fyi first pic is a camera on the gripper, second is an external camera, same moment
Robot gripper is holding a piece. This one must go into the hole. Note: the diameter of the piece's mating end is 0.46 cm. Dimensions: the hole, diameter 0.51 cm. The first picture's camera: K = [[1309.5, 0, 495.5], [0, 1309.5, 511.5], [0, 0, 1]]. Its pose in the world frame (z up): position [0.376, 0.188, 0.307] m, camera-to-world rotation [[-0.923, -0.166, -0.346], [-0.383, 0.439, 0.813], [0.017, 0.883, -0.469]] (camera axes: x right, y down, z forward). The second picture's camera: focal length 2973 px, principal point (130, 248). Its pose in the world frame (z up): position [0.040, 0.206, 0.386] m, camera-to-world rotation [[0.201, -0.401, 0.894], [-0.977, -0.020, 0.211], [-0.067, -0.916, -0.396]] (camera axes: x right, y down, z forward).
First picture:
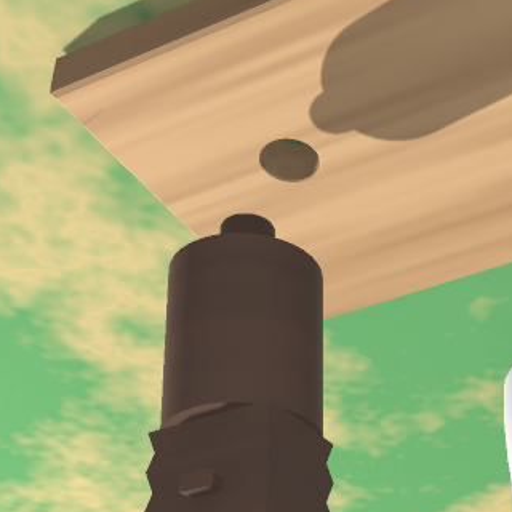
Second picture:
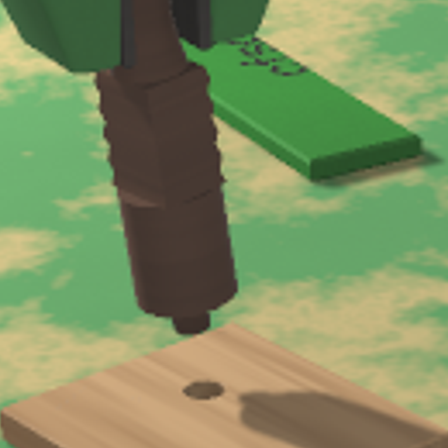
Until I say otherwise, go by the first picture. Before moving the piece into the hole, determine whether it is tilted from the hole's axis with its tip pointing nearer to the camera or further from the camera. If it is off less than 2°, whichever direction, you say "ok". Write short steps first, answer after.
If it were straight, the piece would be seen about 50° from end-on
It's seen about 55° from end-on
Its tail end leans 55 - 50 = 5° further from the camera, so its tip points nearer to the camera
Final answer: Nearer
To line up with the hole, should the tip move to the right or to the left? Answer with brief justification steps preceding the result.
Tip at (247, 228), hole at (290, 160)
Gap along the axis ≈ 7.0 mm
Pushed straight in, it lands at (253, 165)
Its miss has a component of 36.0 px to the left
Scale that way ≈ 11.83 px/mm
Offset = 36.0 / 11.83 = 3.0 mm
Final answer: Right
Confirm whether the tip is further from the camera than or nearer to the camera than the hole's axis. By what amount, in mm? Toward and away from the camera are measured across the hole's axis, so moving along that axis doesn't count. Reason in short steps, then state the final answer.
The first picture: tip at (247, 228), hole at (290, 160)
The second picture: tip at (192, 327), hole at (205, 389)
Let g be the gap along the axis, d the offset away from the first picture's camera, and s the offset to the right in the first picture
s ≈ -3.0 mm
In the first picture it looks 5.9 mm out along the axis: 0.74 g + 0.68 d + 0.01 s = 5.9
In the second picture it looks -1.0 mm across the axis (right is positive): -1.0 d - 0.02 s = -1.0
Solving: g = 7.0 mm, d = 1.1 mm
Final answer: 1.1 mm further
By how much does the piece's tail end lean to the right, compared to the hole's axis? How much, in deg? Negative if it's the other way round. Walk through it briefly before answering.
Tip at (247, 228)
20 mm back along its center line: (242, 444)
If it were straight, that would be at (228, 432)
The difference has a component of 14.1 px to the right
At about 13.19 px/mm, that's 14.1 / 13.19 = 1.1 mm
Its tail end leans asin(1.1 / 20) = 3° that way, so its tip points to the left
Final answer: 3
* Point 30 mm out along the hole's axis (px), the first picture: (267, 462)
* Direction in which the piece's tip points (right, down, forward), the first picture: [-0.05, -0.92, 0.38]
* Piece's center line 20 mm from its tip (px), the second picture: (168, 180)
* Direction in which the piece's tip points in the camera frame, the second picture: [0.15, 0.89, 0.44]
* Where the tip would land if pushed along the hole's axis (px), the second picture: (195, 379)
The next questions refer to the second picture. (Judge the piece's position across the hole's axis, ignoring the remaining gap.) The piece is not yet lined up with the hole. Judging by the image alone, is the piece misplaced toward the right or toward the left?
Toward the left
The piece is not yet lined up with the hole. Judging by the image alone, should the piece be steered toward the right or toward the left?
Toward the right
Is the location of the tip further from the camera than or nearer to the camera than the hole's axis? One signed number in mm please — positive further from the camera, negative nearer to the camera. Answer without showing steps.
3.1
